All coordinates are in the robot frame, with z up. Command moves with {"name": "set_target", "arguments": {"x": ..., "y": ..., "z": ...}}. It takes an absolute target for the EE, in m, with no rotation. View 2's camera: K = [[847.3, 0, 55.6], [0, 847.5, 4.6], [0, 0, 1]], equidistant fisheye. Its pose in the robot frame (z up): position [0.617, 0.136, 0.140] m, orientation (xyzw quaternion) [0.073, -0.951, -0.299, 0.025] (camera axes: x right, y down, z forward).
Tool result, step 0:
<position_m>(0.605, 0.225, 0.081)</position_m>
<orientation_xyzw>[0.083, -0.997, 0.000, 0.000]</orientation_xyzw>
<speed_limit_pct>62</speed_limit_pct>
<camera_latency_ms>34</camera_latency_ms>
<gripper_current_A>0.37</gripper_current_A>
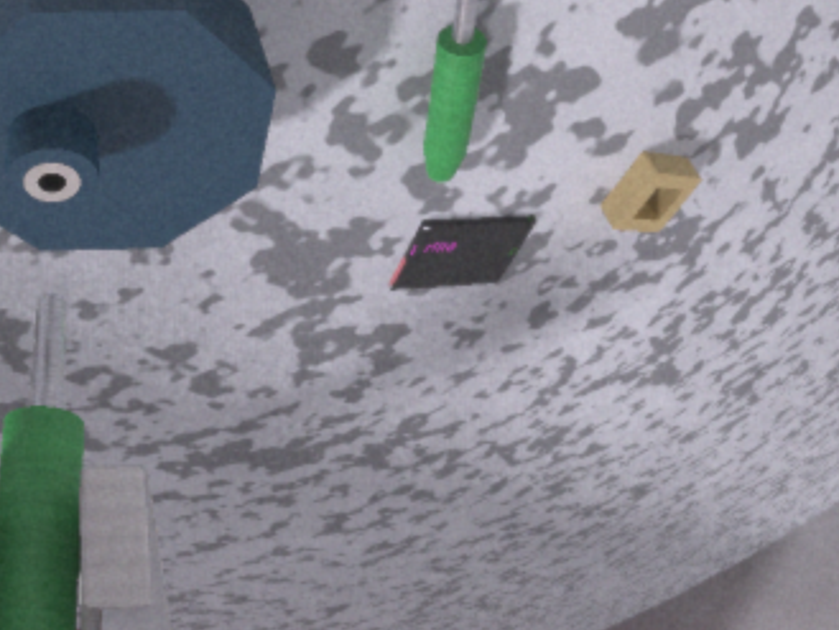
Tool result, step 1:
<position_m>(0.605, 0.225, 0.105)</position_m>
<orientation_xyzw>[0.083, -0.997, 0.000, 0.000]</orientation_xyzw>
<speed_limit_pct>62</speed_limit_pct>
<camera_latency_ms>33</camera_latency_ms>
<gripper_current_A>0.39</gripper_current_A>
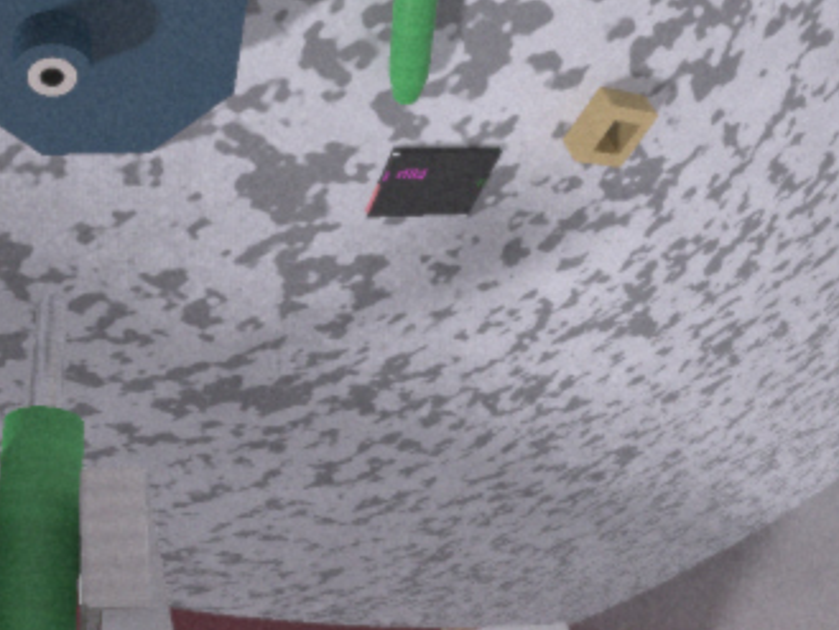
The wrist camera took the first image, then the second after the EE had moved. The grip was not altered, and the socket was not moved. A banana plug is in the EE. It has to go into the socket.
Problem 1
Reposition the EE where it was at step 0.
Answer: {"name": "set_target", "arguments": {"x": 0.605, "y": 0.225, "z": 0.081}}
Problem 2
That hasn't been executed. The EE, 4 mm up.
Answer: {"name": "set_target", "arguments": {"x": 0.605, "y": 0.225, "z": 0.109}}
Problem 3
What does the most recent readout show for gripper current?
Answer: 0.39 A
